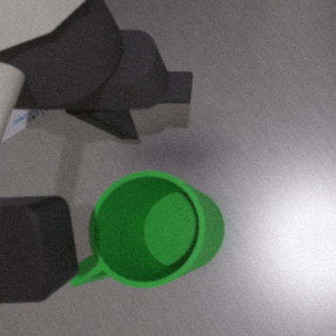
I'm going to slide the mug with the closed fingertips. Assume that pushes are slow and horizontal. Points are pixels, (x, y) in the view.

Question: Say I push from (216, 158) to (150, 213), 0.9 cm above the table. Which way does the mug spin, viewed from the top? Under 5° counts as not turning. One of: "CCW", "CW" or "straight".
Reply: CCW
